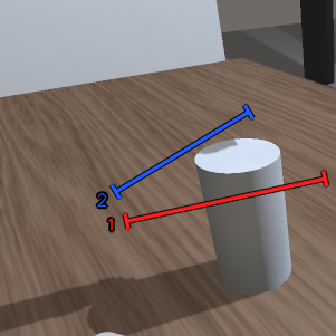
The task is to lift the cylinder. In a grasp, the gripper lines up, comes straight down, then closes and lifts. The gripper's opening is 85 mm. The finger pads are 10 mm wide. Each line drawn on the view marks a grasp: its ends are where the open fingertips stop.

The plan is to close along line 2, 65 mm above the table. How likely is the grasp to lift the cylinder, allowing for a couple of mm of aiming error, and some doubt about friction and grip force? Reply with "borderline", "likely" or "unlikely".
unlikely
